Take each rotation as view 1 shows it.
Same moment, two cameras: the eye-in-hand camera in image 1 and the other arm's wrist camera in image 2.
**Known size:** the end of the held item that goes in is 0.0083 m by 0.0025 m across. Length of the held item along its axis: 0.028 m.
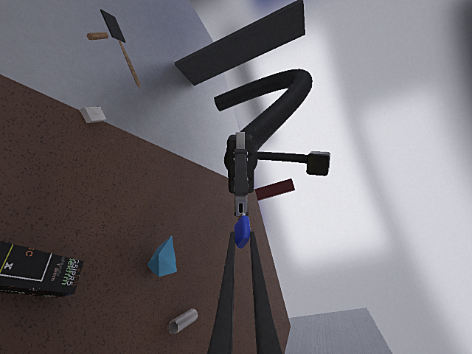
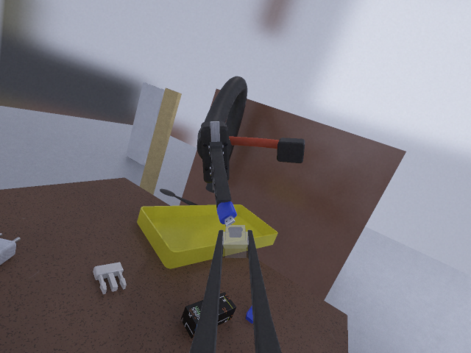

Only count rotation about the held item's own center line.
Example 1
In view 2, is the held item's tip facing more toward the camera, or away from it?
Toward

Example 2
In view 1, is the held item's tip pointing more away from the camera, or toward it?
Away

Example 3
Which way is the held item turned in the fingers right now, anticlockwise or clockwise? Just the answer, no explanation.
Clockwise

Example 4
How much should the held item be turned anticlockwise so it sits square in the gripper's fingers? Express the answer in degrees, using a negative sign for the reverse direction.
32
